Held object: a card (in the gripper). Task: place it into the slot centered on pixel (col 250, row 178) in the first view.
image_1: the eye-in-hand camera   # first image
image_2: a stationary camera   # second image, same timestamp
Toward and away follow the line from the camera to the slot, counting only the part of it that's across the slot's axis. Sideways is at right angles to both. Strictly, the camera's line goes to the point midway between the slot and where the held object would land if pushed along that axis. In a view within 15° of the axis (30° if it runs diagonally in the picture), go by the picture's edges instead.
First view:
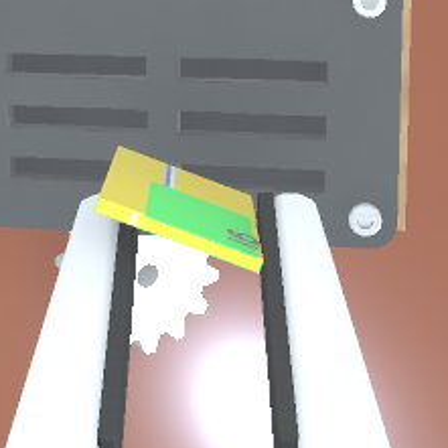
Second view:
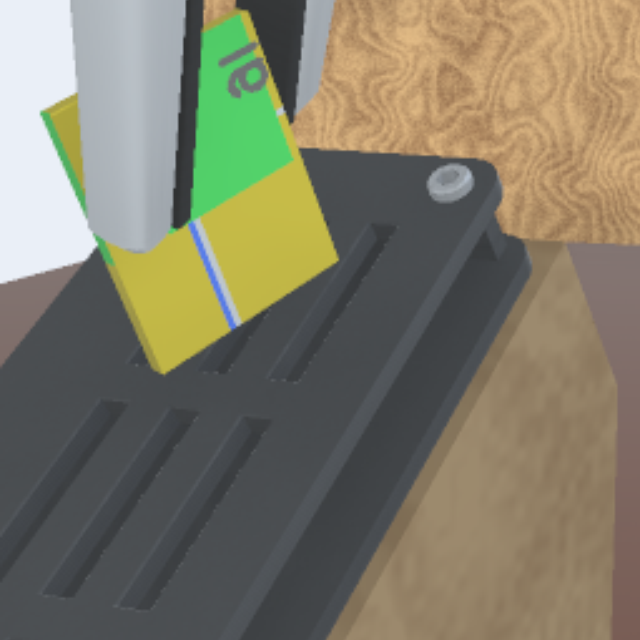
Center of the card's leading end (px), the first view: (182, 176)
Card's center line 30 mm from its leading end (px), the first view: (179, 231)
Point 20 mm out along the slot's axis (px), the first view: (235, 217)
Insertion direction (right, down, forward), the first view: [0.17, -0.13, 0.98]
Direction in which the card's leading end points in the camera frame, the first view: [0.00, -0.08, 1.00]
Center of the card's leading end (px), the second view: (249, 314)
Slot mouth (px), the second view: (334, 297)
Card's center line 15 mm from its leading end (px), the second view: (203, 199)
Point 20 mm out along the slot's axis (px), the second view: (272, 168)
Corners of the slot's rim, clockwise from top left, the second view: (369, 222), (397, 224), (296, 380), (267, 377)
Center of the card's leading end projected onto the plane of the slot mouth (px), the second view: (274, 362)
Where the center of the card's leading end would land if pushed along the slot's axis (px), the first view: (190, 163)
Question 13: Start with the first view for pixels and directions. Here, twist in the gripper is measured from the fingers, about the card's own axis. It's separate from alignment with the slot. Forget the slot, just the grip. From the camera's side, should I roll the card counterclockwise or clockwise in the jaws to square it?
counterclockwise
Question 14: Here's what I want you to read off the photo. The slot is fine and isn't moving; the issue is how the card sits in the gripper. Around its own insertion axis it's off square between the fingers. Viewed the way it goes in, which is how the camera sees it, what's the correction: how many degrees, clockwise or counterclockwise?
21 degrees counterclockwise
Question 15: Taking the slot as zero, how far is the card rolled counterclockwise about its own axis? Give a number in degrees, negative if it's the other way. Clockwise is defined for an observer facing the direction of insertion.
-21
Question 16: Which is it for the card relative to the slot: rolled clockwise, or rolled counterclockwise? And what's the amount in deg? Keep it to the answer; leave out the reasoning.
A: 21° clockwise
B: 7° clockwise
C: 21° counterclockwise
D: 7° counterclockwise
A
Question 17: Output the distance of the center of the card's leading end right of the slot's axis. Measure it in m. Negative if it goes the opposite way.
-0.011
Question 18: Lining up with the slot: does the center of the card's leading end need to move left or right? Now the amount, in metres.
Right, 0.011 m
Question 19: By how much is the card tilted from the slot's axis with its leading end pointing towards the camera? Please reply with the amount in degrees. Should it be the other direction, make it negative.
-7
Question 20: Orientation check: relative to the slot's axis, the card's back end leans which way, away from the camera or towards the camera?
Towards
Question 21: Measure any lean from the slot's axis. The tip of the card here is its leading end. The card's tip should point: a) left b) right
b
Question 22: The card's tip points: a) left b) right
a
